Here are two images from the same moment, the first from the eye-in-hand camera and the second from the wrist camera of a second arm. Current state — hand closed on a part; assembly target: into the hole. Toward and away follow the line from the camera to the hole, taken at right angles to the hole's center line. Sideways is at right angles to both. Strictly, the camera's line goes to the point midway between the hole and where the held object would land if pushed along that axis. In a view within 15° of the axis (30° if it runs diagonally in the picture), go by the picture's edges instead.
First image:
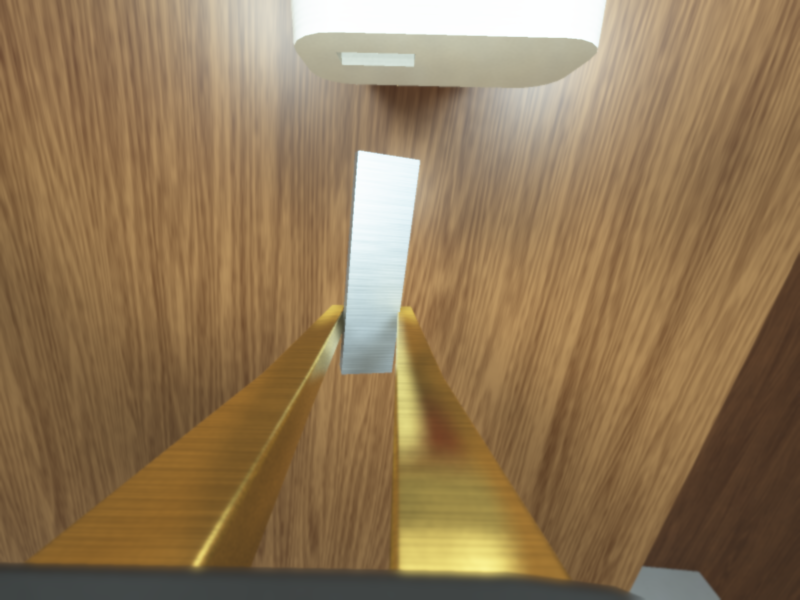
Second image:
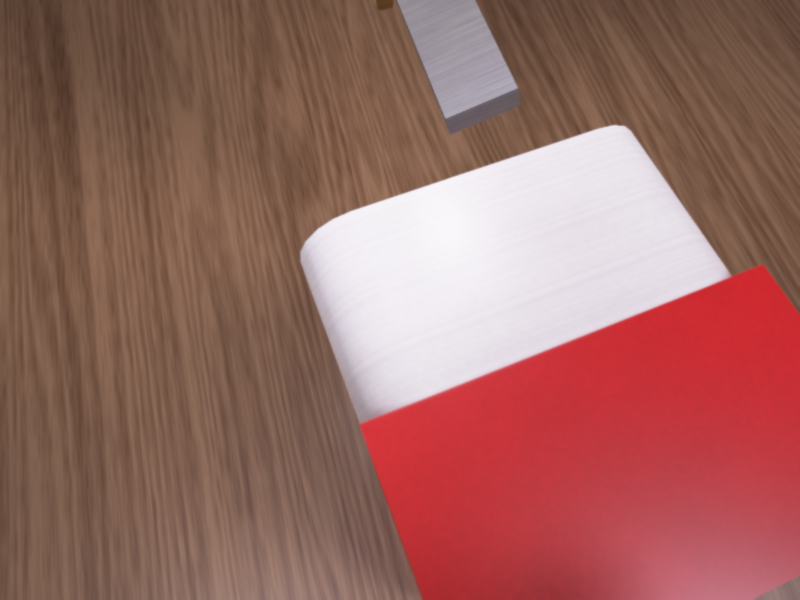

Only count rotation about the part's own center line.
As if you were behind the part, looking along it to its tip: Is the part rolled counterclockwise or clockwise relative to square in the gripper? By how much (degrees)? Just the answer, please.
15.7 deg clockwise
